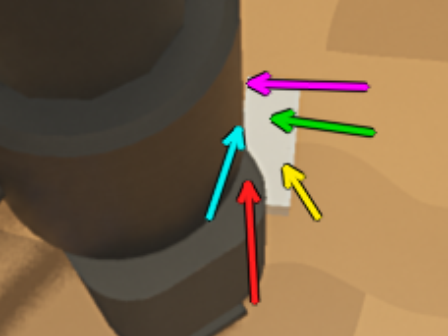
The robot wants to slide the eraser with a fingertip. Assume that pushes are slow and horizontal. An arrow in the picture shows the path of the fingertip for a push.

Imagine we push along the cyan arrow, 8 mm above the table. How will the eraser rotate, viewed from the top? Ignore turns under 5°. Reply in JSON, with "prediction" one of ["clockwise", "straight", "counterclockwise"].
{"prediction": "straight"}
